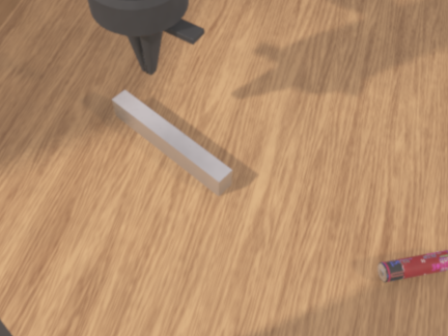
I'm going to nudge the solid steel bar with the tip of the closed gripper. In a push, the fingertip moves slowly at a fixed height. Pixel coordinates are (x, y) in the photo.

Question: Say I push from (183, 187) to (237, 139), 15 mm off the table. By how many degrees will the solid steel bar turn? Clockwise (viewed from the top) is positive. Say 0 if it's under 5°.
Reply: -39
